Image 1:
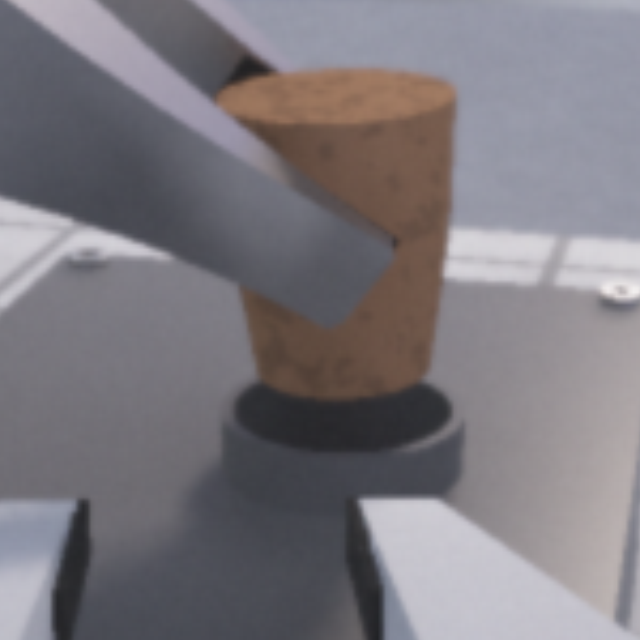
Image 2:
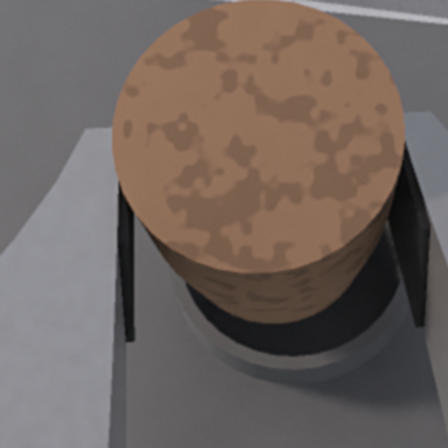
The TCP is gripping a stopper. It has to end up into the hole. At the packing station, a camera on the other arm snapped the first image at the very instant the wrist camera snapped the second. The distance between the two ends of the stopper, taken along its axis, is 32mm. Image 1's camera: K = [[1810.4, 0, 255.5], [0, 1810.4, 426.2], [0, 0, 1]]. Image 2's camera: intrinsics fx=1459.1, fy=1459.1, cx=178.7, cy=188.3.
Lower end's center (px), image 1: (343, 365)
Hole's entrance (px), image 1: (342, 407)
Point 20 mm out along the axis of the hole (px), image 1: (344, 243)
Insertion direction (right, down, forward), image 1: [0.01, 0.92, 0.40]
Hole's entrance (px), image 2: (291, 246)
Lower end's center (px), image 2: (273, 234)
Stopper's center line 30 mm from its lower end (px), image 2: (257, 138)
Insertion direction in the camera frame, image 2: [0.11, 0.35, 0.93]
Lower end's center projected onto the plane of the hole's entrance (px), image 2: (275, 247)
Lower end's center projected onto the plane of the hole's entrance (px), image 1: (342, 401)
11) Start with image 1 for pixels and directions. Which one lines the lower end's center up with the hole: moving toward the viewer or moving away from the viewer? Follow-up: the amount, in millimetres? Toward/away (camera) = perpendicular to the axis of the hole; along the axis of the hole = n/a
Toward, 1.9 mm
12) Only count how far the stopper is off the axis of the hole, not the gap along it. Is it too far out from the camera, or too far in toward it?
Too far out from the camera, 1.9 mm.
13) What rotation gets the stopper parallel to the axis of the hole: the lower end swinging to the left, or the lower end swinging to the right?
Left
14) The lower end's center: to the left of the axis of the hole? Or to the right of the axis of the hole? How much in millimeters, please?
0.0 mm
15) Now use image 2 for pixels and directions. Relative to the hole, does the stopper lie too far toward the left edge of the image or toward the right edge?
It lies too far toward the left edge.
